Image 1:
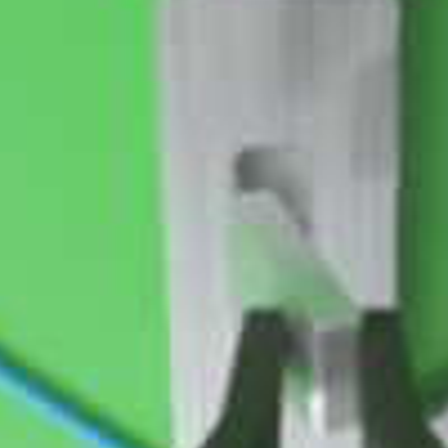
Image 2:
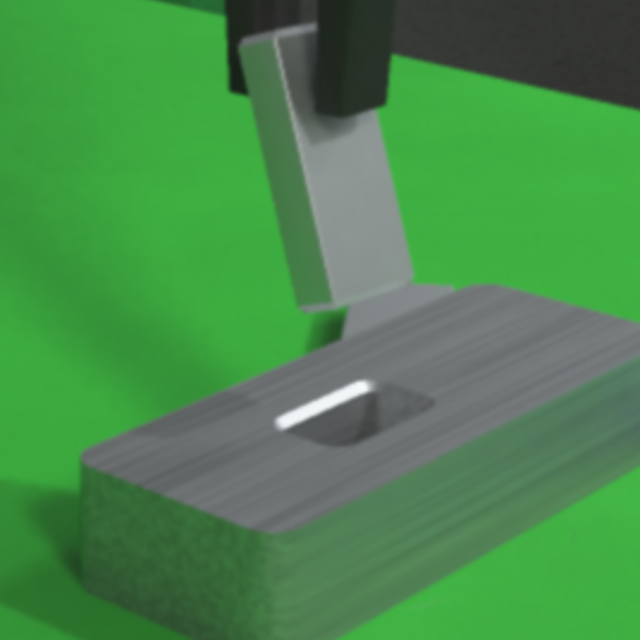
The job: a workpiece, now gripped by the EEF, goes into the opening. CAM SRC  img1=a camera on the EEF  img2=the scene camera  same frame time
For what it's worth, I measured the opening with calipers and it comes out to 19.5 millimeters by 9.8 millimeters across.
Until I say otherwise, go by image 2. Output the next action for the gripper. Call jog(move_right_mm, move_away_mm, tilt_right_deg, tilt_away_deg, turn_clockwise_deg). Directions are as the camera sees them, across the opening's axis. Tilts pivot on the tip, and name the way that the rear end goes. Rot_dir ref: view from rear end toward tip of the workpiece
jog(0.1, 5.3, 14, -14, 0)
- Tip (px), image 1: (247, 243)
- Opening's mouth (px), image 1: (274, 215)
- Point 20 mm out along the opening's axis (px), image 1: (271, 283)
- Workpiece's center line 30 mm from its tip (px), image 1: (328, 363)
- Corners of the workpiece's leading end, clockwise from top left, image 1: (227, 195), (266, 189), (266, 289), (229, 295)
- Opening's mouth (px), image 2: (355, 412)
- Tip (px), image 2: (358, 298)
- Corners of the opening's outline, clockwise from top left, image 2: (275, 424), (371, 381), (433, 401), (339, 446)
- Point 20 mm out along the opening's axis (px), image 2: (359, 259)
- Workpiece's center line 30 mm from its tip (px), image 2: (302, 56)
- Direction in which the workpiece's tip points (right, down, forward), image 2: [0.22, 0.97, -0.06]
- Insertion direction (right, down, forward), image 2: [0.00, 0.98, 0.22]
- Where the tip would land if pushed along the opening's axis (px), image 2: (354, 429)
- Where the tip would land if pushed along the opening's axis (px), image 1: (251, 187)
